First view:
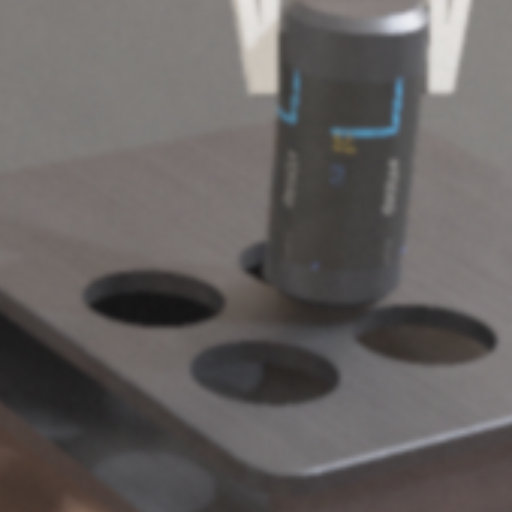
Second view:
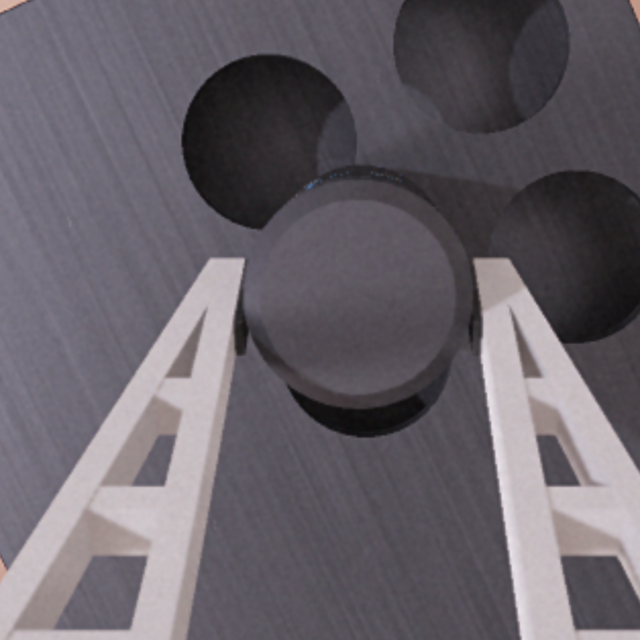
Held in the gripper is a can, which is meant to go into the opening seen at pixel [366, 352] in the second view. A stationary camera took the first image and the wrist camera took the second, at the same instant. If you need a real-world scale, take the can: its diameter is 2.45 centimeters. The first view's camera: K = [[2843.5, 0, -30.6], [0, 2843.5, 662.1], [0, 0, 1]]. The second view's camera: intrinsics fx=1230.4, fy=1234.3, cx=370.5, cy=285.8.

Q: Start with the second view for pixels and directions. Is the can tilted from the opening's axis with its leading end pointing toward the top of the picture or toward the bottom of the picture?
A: up

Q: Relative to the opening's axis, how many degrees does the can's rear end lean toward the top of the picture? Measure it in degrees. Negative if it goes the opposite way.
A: -2

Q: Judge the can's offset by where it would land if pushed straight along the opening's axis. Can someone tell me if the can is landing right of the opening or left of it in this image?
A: It's landing left of it.

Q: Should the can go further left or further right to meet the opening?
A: right

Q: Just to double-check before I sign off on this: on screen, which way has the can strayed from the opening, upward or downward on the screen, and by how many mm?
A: Upward, 15.8 mm
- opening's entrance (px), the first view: (308, 264)
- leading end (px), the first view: (330, 286)
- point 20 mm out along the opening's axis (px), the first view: (318, 162)
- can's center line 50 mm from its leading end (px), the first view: (357, 13)
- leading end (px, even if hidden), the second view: (361, 248)
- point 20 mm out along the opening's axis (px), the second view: (365, 375)
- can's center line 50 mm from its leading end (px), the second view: (358, 295)
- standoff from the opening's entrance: 0.25 cm
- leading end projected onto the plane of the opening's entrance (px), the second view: (361, 247)
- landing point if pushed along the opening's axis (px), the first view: (329, 299)

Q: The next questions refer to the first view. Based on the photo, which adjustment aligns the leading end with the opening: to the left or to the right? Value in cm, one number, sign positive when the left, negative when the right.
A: 0.45

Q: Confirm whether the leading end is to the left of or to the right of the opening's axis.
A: right

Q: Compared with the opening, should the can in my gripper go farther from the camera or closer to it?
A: It should go farther from the camera.

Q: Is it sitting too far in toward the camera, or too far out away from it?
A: Too far in toward the camera
